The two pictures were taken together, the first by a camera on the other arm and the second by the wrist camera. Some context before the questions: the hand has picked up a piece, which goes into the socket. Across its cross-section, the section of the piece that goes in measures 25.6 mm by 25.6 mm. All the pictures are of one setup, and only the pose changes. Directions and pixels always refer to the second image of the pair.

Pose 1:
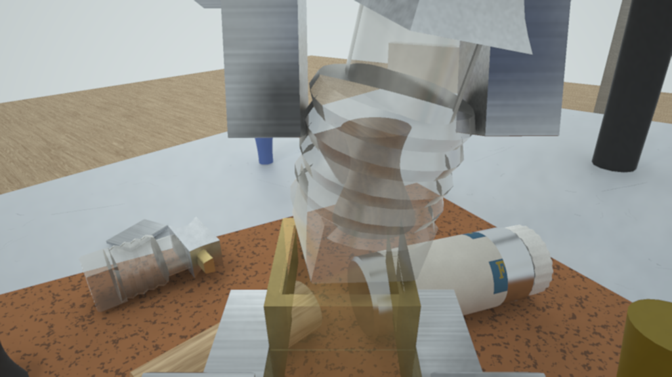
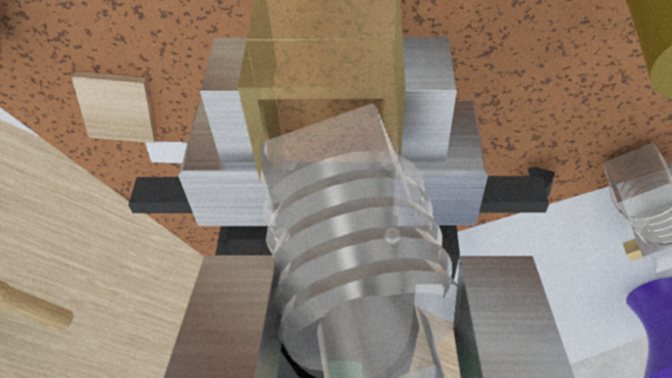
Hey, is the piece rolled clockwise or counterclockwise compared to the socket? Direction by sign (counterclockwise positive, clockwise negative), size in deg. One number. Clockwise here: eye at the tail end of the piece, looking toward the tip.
15
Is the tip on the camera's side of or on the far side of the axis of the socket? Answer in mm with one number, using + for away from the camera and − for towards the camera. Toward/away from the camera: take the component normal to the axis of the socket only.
0.8
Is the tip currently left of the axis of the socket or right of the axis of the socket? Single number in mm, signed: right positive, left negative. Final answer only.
2.0
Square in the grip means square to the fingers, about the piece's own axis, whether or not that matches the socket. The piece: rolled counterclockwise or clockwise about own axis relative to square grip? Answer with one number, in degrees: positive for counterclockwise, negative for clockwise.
15
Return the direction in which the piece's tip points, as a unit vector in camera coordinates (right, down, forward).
[-0.21, -0.72, 0.66]

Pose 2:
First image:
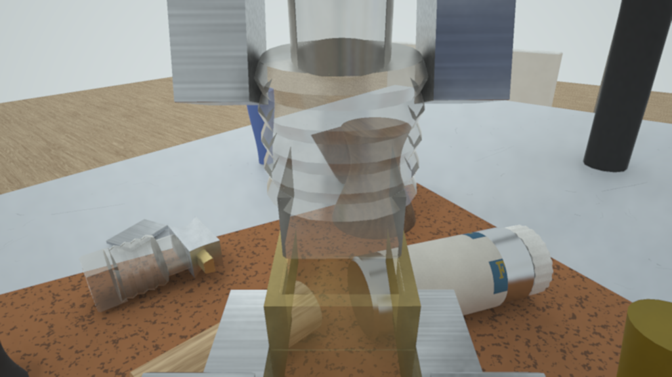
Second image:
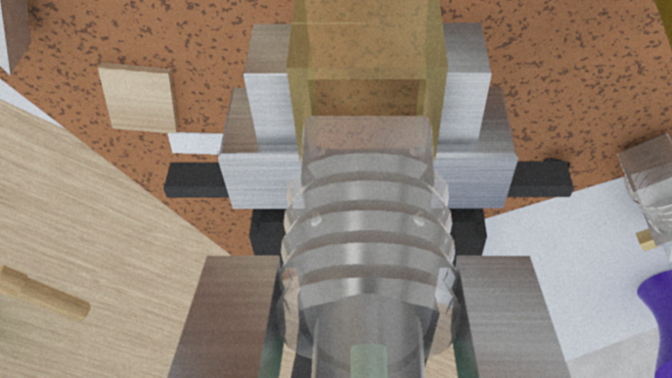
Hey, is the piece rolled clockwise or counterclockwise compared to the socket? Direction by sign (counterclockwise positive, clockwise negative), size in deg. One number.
0
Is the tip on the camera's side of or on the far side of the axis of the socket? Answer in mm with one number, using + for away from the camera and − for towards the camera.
0.0
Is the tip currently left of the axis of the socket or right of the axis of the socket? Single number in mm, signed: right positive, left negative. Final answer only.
0.0
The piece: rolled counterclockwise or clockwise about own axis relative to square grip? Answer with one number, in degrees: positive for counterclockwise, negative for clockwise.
0
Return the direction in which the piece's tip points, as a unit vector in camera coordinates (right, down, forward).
[0.01, -0.74, 0.67]
